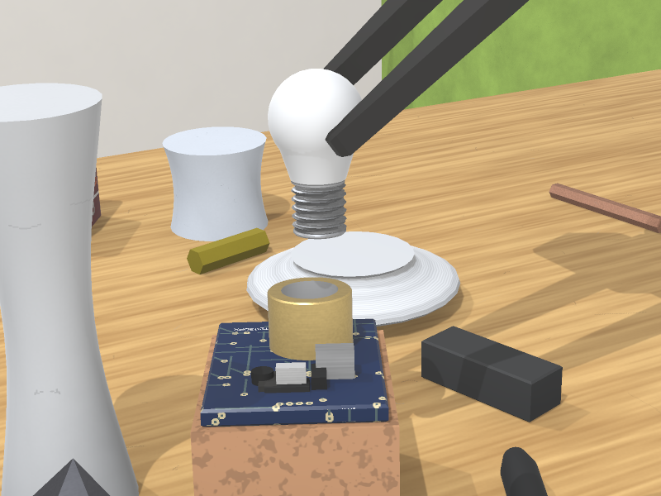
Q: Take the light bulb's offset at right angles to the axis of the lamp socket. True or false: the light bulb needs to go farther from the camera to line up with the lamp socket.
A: False
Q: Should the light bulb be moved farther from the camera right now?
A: No
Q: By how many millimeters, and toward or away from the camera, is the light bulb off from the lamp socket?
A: 2 mm away from the camera.
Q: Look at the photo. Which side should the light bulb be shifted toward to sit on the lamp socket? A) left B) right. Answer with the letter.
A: A
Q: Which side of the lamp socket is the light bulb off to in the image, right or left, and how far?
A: Right, 3 mm
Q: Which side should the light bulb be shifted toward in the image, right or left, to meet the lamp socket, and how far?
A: Left, 3 mm
